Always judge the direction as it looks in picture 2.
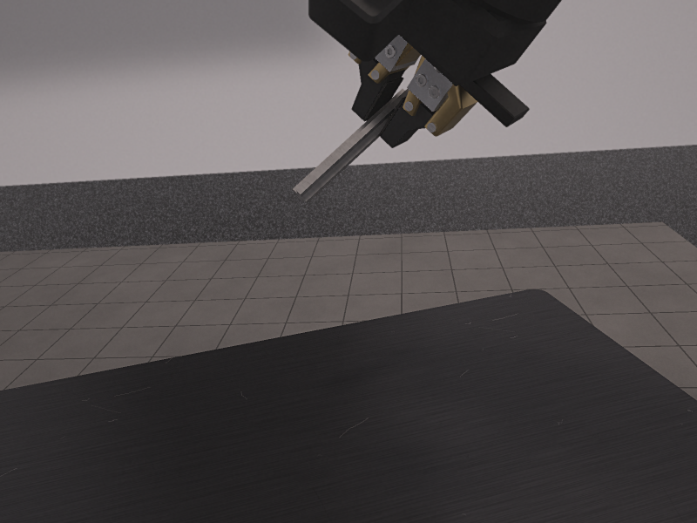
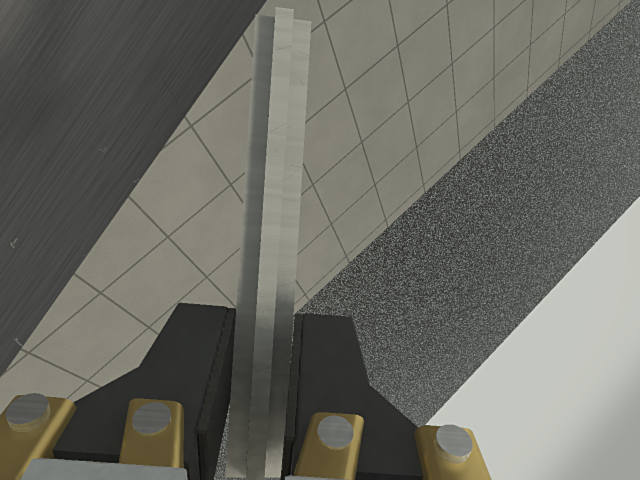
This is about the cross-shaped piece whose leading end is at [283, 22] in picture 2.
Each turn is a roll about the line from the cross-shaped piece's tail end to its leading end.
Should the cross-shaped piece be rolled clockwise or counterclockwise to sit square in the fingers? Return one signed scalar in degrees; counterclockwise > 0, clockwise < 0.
5

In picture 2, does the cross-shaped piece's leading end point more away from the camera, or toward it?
Away
